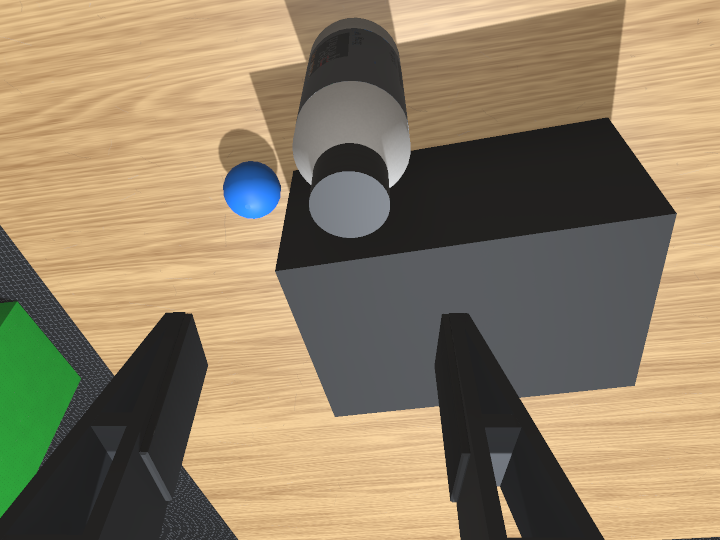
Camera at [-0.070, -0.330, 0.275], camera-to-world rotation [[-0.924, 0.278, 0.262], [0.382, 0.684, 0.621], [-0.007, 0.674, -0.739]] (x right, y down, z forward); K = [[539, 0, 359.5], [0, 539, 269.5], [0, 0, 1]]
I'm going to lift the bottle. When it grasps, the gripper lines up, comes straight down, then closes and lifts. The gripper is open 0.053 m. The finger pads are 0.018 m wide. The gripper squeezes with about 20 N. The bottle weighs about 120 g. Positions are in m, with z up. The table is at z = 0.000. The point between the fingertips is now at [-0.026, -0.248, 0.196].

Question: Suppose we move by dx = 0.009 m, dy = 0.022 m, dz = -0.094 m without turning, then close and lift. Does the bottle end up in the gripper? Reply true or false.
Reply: true

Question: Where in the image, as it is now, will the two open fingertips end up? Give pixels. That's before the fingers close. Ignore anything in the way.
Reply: [269, 190] and [407, 190]

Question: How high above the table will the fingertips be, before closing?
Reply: 0.102 m
